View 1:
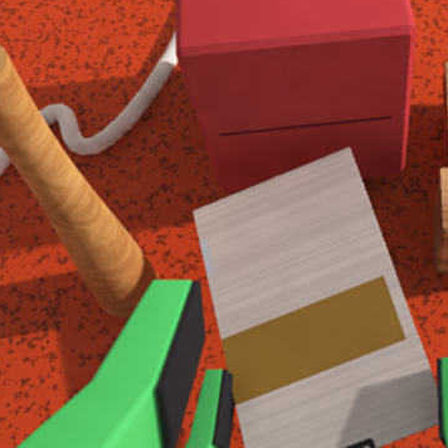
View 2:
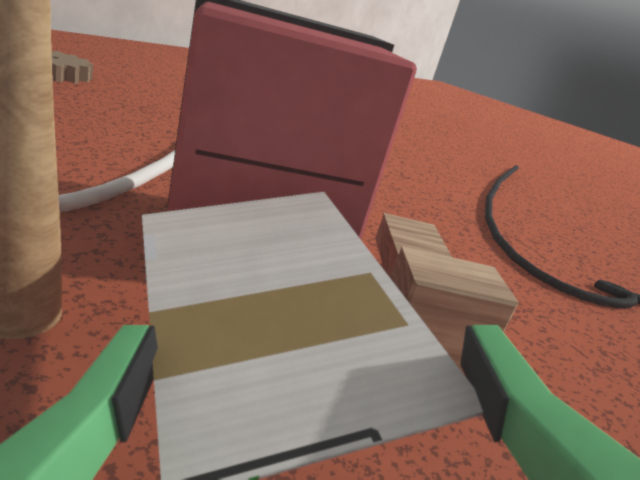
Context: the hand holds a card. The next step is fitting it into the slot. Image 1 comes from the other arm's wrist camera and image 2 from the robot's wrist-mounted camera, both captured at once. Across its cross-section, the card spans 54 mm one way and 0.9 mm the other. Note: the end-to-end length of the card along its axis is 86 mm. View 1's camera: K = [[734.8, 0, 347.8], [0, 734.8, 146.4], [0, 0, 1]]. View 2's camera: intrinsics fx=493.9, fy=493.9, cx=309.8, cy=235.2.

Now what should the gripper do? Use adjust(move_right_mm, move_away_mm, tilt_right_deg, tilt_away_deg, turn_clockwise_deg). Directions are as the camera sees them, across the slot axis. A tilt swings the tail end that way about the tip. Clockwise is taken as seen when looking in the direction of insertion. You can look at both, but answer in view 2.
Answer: adjust(15.3, -4.4, -9, -5, 14)
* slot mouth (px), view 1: (306,126)
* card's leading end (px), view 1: (270,179)
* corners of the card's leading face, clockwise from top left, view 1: (196,209), (345,148), (345,149), (197,210)
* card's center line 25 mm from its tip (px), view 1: (291,249)
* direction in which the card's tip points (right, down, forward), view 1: [-0.29, -0.81, 0.51]
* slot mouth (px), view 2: (283,168)
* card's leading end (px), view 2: (237,203)
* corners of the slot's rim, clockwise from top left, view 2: (198,149), (362,181), (360,186), (197,154)
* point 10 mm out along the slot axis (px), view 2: (286,179)
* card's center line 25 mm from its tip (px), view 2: (256,248)
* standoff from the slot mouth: 12.7 mm
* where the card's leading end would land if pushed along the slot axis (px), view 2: (237,187)
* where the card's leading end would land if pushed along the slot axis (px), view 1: (268,146)
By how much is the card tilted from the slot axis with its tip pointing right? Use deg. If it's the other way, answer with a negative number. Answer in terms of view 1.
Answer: -11
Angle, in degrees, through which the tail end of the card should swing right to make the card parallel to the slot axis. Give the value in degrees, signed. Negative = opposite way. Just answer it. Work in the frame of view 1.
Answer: -11
